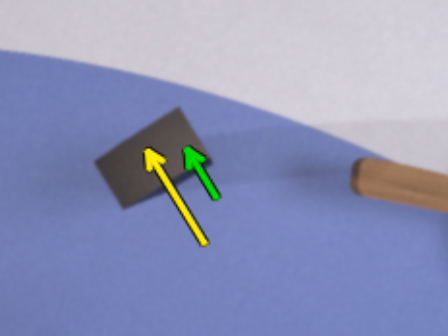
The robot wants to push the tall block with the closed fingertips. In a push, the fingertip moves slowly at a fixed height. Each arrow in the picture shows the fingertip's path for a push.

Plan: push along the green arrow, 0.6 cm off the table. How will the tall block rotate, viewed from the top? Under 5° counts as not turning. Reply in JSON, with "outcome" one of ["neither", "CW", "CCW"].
{"outcome": "CCW"}
